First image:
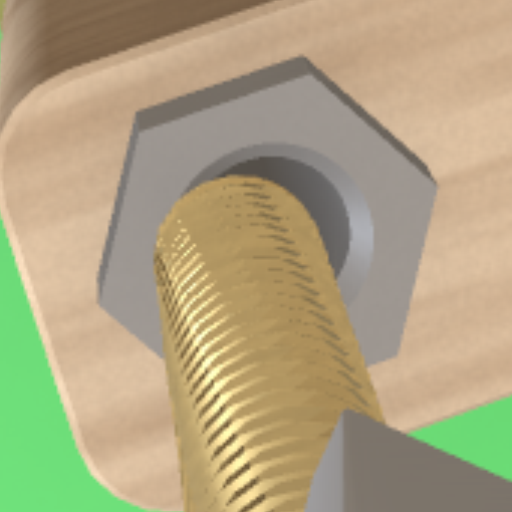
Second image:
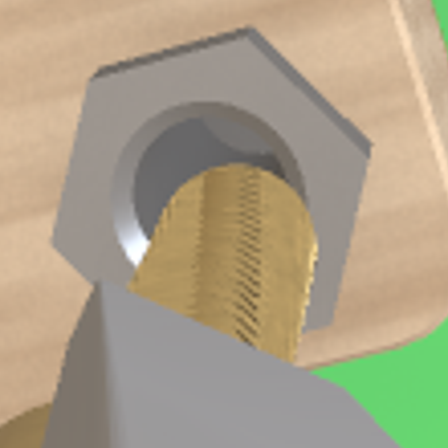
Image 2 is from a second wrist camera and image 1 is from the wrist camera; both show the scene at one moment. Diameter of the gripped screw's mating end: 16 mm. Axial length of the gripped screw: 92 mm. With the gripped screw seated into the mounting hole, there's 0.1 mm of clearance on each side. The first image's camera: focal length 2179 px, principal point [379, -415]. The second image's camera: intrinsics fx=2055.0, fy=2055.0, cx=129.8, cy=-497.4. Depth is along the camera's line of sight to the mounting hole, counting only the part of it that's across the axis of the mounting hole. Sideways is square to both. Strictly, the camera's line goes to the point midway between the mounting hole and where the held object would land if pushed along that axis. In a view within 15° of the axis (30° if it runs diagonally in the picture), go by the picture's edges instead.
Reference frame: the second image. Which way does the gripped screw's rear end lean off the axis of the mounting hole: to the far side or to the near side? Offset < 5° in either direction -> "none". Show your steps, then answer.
If it were straight, the gripped screw would be seen about 17° from end-on
It's seen about 17° from end-on
Its rear end leans 17 - 17 = 0°
=> none
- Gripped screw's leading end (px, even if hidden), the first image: [236, 254]
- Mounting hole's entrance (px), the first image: [270, 245]
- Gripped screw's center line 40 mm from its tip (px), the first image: [283, 451]
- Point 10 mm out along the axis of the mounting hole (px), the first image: [281, 285]
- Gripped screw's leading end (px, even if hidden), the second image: [238, 242]
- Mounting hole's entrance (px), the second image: [208, 201]
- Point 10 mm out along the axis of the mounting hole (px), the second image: [196, 228]
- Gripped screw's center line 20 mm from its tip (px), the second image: [216, 306]
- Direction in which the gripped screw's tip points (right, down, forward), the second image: [0.15, 0.07, 0.99]
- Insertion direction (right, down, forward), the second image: [0.15, 0.07, 0.99]
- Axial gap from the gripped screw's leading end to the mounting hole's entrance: 6.9 mm
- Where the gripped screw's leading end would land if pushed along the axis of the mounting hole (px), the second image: [245, 223]
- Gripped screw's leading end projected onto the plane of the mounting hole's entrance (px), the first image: [230, 227]
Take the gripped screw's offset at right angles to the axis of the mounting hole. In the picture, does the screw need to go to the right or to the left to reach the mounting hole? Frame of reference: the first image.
It needs to go to the right.
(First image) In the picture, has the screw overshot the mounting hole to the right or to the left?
It has overshot to the left.
